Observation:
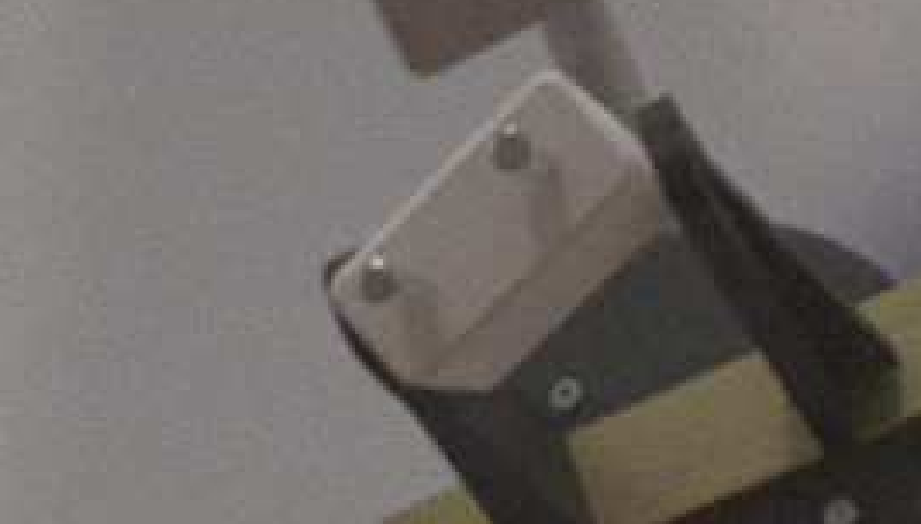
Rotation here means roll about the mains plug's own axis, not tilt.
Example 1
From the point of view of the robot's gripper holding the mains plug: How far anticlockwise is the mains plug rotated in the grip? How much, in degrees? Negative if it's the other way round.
-18.8
